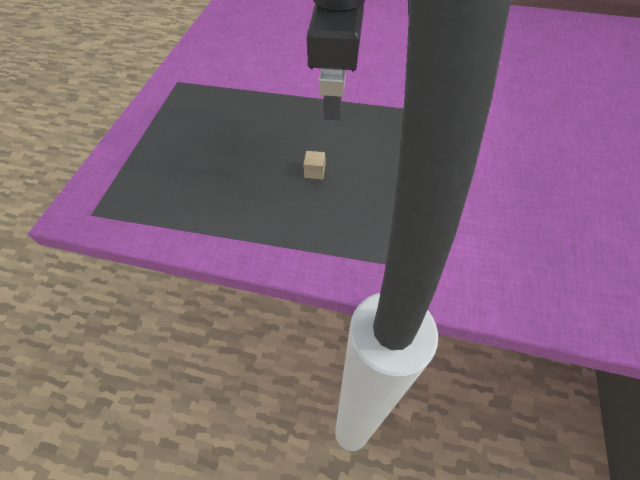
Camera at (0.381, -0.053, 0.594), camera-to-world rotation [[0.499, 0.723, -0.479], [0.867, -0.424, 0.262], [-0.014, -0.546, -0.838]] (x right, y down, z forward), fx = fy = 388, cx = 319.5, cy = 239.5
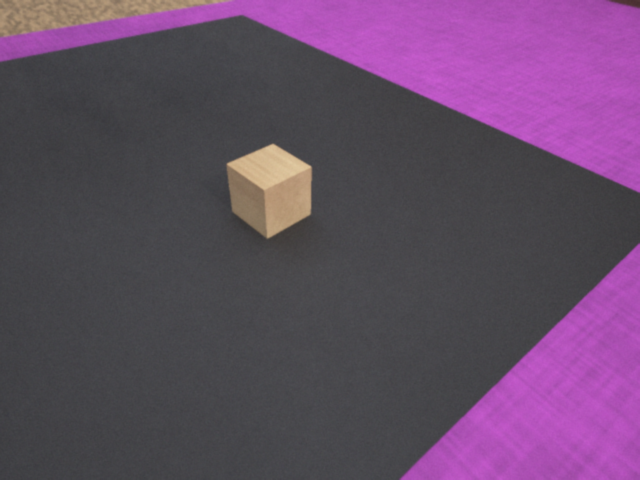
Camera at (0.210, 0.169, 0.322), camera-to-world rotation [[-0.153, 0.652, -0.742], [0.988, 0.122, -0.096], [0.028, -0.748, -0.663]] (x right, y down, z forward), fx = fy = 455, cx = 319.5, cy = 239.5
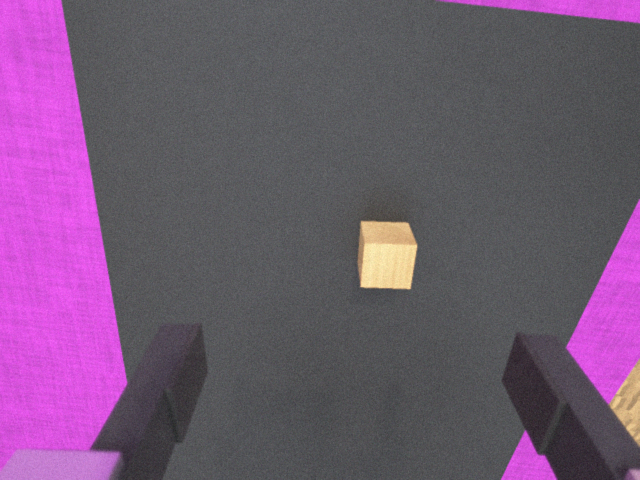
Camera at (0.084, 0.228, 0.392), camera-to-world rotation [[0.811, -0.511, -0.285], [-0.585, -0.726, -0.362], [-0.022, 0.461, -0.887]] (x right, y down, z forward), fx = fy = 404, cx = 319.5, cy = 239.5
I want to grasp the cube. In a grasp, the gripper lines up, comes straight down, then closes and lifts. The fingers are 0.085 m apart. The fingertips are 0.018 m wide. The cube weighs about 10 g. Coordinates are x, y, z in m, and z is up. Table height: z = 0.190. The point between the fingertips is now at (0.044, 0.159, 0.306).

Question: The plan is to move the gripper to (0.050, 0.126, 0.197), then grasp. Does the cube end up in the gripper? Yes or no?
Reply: Yes
